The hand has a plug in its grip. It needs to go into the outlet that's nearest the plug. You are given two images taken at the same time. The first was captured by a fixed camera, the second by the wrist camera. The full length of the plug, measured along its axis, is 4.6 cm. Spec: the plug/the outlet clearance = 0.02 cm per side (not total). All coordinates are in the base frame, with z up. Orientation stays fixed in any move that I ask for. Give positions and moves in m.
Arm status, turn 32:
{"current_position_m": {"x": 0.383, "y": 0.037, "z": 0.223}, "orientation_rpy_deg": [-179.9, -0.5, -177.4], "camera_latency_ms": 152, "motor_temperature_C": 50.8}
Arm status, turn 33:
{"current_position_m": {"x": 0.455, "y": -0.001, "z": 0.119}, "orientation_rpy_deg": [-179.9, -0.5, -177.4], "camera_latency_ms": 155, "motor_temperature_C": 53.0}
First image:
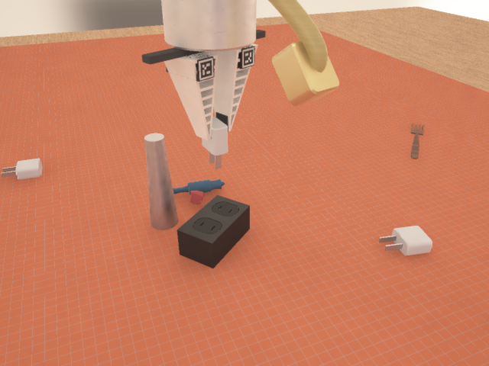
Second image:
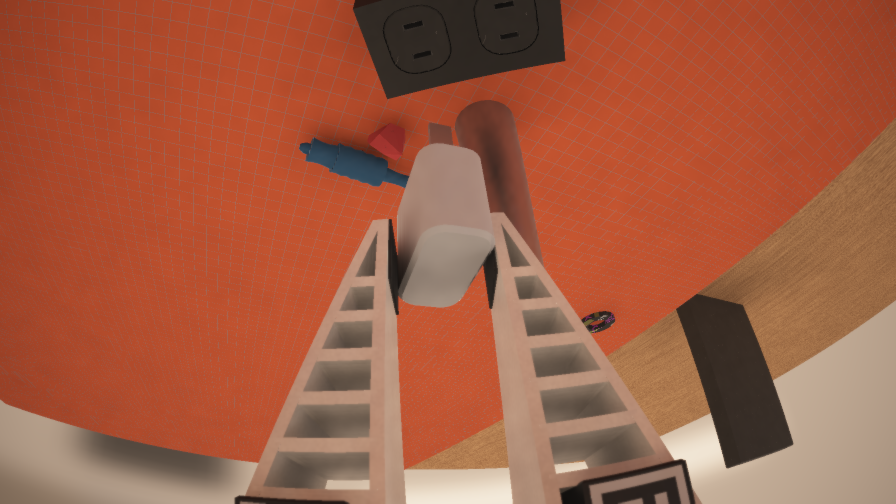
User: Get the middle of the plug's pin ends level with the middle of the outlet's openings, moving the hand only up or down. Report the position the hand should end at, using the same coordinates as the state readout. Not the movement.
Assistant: {"x": 0.455, "y": -0.001, "z": 0.071}
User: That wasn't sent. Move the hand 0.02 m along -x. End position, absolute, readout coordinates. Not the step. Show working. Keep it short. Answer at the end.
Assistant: Now at {"x": 0.455, "y": -0.001, "z": 0.119}
Move by {"x": -0.020, "y": 0.000, "z": 0.000}
x: 0.455 - 0.020 = 0.435
y: -0.001 + 0.000 = -0.001
z: 0.119 + 0.000 = 0.119
Final answer: {"x": 0.435, "y": -0.001, "z": 0.119}
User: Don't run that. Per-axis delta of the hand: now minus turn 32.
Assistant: {"x": 0.072, "y": -0.038, "z": -0.104}
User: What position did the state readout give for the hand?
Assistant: {"x": 0.455, "y": -0.001, "z": 0.119}
